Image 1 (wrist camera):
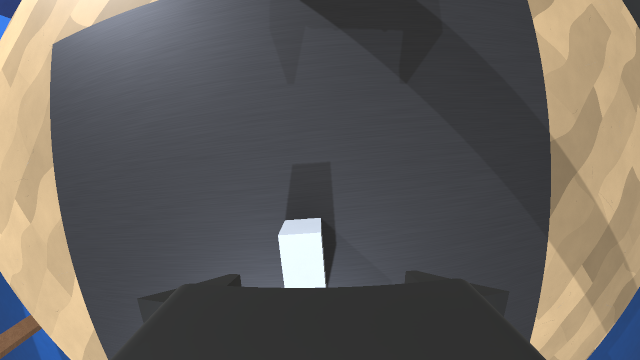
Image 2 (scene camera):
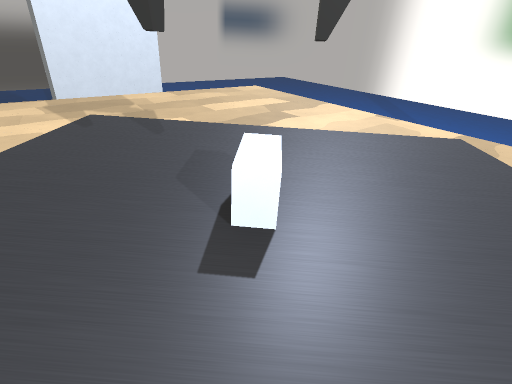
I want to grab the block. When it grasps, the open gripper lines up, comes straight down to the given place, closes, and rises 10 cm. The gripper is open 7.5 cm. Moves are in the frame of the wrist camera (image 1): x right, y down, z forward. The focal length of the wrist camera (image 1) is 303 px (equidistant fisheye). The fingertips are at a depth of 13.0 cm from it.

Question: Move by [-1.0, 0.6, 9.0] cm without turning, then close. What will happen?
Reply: It's held firmly, and lifts cleanly.

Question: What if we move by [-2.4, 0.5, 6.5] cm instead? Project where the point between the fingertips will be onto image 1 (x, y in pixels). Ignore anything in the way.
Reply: [286, 260]

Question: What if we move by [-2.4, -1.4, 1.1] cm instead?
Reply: [273, 251]

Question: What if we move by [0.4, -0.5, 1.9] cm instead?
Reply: [330, 265]

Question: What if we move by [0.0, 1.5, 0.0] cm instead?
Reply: [323, 317]
